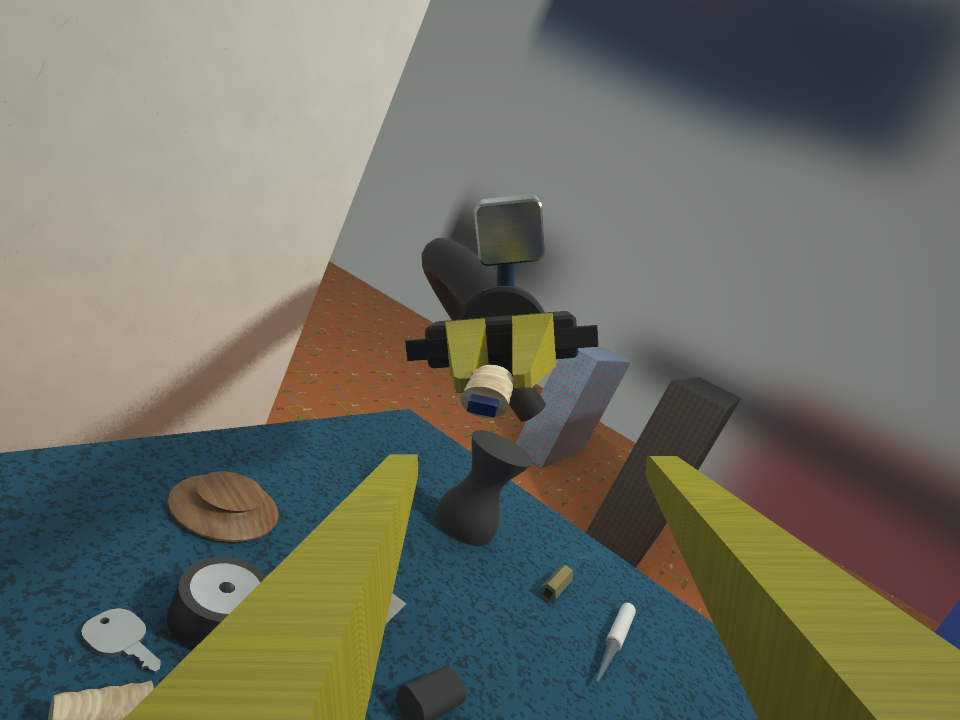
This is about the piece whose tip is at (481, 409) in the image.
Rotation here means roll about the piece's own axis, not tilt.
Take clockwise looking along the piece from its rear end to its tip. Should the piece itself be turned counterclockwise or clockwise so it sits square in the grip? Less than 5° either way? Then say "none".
clockwise
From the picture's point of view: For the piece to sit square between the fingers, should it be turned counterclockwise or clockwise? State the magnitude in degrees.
counterclockwise, 15.4°
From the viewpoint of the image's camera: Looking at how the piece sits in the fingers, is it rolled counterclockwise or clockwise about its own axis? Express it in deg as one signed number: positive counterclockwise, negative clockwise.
-15.4
